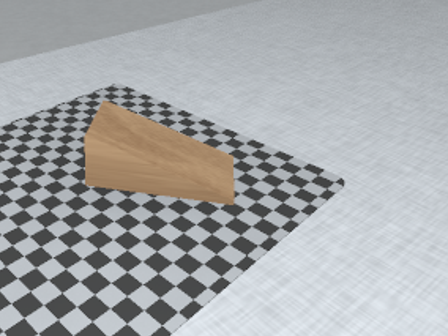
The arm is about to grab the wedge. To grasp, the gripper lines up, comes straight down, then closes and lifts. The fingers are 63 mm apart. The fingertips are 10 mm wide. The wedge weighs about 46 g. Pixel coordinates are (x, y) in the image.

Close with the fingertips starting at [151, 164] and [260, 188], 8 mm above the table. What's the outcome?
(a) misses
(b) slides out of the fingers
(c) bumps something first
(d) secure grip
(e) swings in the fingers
c
